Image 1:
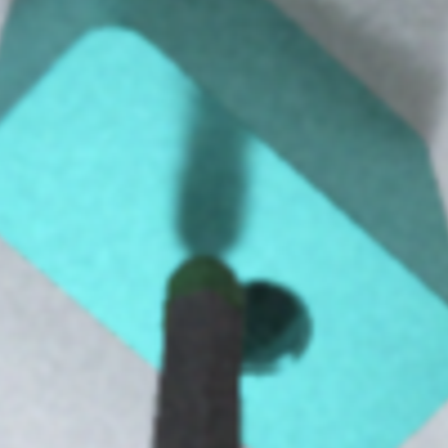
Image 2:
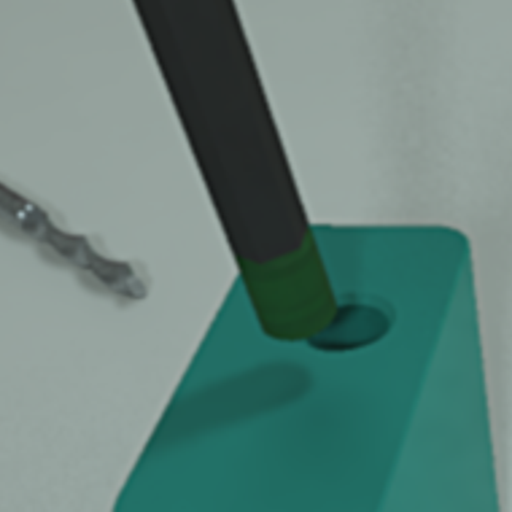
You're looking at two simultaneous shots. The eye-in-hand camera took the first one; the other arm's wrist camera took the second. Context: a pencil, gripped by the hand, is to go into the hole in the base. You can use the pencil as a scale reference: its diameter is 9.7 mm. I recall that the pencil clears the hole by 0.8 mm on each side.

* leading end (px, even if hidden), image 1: [203, 291]
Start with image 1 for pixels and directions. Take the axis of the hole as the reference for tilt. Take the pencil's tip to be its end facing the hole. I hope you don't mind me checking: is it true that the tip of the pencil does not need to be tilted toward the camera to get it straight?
No
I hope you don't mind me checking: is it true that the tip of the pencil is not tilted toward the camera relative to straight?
Yes
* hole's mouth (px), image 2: [345, 321]
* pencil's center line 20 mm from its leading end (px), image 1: [200, 351]
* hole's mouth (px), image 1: [259, 328]
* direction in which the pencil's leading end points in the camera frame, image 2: [0.20, 0.67, 0.71]
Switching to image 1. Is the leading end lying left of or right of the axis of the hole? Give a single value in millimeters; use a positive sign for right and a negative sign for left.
-6.7
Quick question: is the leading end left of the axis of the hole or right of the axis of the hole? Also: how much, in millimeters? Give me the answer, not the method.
6.7 mm left
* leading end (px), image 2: [301, 320]
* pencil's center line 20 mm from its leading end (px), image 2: [250, 183]
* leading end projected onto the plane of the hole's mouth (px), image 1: [203, 263]
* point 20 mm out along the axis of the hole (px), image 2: [319, 184]
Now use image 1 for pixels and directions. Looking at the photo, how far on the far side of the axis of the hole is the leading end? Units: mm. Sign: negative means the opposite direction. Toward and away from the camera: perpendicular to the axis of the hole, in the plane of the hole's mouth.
-8.9
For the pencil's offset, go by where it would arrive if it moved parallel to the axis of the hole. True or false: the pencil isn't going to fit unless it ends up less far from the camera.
False
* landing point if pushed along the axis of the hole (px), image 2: [311, 370]
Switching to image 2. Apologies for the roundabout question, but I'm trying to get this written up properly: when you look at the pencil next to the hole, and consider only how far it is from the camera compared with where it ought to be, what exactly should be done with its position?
Move it farther from the camera
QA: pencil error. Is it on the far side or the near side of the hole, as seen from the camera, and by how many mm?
Near side, 9.7 mm
